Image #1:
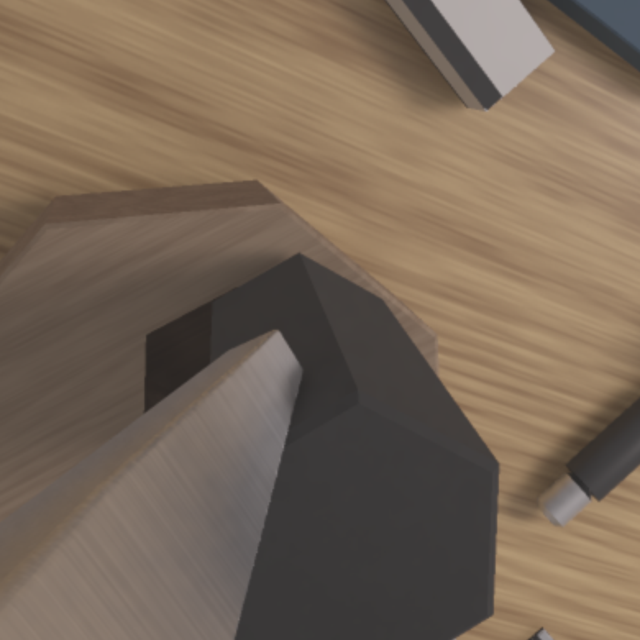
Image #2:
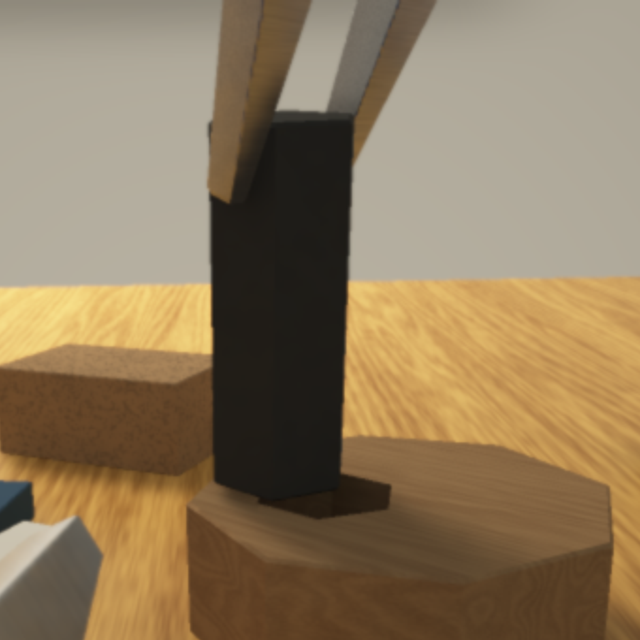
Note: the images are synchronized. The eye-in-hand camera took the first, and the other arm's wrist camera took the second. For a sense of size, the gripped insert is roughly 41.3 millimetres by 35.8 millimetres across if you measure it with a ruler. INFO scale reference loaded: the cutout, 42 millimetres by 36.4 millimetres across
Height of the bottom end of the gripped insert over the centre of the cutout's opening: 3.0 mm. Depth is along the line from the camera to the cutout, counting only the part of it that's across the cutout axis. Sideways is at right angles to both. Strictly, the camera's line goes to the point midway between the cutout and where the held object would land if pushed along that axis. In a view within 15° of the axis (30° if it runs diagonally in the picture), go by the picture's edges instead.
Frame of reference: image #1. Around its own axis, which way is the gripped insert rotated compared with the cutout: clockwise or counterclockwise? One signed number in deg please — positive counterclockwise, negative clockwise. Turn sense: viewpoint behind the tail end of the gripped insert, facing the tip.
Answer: 3
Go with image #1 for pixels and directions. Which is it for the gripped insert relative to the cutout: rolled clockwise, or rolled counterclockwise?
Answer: counterclockwise
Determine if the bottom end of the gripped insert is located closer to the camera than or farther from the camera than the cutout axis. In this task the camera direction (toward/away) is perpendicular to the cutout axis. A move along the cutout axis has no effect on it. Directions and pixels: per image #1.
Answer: closer
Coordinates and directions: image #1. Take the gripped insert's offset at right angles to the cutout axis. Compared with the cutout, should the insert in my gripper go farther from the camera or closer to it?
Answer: It should go farther from the camera.
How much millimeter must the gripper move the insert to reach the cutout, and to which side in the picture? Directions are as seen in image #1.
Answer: 15.9 mm to the left
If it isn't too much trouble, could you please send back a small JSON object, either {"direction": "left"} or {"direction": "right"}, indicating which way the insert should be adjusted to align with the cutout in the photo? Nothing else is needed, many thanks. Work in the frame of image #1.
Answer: {"direction": "left"}
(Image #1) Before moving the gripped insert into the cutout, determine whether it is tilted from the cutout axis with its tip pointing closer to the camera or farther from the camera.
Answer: farther
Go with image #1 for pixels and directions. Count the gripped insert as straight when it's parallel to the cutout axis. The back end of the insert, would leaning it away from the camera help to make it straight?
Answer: Yes
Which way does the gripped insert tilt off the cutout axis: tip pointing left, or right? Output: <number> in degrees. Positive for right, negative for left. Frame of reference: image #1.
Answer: 4
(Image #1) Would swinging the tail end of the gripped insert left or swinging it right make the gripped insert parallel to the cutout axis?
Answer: right
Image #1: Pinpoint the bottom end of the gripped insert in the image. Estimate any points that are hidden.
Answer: [298, 346]
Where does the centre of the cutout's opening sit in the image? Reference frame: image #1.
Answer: [232, 382]
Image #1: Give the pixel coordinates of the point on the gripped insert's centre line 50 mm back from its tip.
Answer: [319, 421]
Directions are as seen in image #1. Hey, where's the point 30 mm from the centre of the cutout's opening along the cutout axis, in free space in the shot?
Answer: [249, 431]
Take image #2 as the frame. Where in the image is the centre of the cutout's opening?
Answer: [325, 493]
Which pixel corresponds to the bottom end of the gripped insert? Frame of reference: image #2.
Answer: [279, 473]
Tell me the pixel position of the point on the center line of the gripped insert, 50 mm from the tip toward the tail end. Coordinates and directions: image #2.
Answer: [281, 307]
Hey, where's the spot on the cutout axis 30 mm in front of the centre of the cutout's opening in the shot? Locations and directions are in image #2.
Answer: [326, 391]
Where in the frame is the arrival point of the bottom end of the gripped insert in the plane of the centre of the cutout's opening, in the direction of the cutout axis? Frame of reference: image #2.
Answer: [279, 483]
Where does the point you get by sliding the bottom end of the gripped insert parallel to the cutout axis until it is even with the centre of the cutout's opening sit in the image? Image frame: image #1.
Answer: [296, 342]
